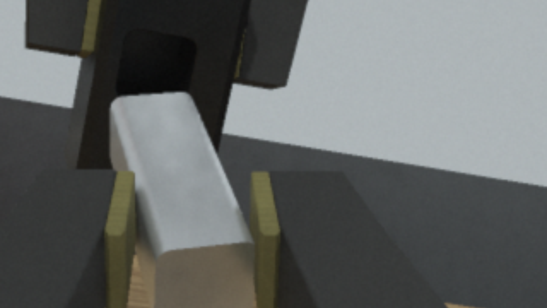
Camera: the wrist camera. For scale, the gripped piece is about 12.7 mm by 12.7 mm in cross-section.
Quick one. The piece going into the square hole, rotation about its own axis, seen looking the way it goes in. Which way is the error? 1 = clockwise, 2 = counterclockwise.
2

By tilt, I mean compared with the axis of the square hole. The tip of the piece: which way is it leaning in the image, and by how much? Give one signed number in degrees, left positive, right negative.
3°

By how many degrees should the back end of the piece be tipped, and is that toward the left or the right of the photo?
3°, toward the left.

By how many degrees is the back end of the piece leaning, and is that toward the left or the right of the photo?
3°, toward the right.

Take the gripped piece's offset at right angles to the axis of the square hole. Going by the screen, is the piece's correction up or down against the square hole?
The correction is up on the screen.

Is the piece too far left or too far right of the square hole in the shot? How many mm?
Left, 5 mm

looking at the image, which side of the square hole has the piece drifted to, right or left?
left

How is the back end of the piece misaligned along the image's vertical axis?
Tilted down

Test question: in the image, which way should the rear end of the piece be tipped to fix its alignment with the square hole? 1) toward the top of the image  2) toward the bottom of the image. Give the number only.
1
